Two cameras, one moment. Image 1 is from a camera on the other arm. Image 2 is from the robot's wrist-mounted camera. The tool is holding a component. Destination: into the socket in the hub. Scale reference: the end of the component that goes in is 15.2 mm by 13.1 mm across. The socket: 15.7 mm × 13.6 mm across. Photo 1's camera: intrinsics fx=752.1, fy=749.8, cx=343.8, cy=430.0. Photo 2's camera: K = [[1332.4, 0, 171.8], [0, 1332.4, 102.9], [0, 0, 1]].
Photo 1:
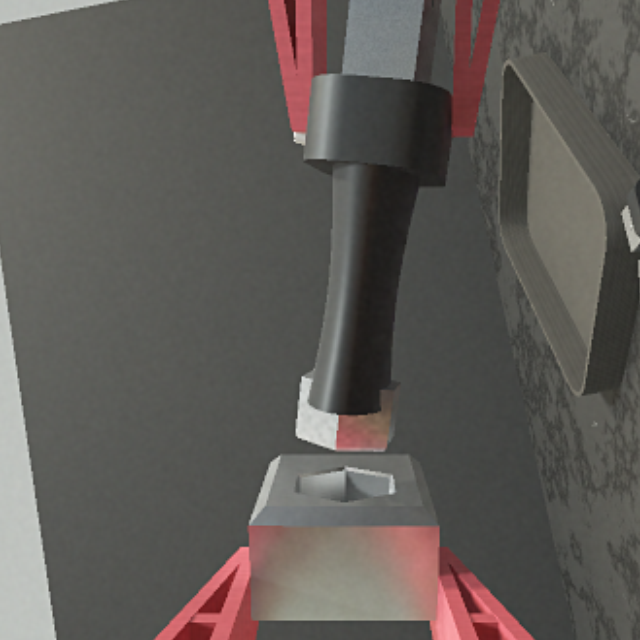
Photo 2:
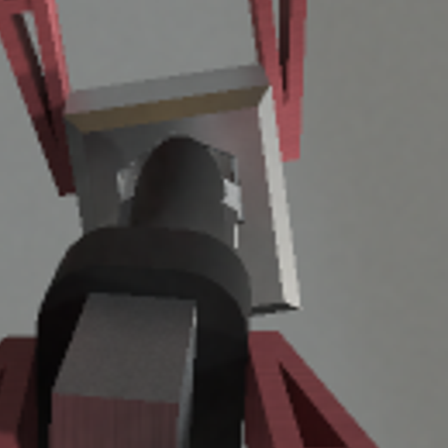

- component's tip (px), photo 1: x=345, y=438
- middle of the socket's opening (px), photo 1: x=345, y=483
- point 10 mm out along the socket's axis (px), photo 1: x=345, y=417
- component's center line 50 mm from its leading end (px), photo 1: x=390, y=70
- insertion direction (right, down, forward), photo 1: [0.00, 0.97, 0.25]
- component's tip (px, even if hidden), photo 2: x=182, y=213
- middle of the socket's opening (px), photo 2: x=181, y=197
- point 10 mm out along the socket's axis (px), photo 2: x=184, y=222
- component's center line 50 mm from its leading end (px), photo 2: x=134, y=415
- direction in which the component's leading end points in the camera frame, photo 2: [0.09, -0.25, 0.97]
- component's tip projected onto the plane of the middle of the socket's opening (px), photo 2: x=180, y=197
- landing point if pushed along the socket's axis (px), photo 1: x=345, y=483

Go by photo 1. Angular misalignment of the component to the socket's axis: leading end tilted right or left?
left

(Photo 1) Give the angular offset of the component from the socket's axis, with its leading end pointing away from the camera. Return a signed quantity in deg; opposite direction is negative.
-1

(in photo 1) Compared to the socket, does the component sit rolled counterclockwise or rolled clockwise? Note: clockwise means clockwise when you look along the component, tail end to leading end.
clockwise

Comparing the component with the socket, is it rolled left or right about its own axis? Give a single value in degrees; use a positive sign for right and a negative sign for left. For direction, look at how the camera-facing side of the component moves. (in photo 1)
-11
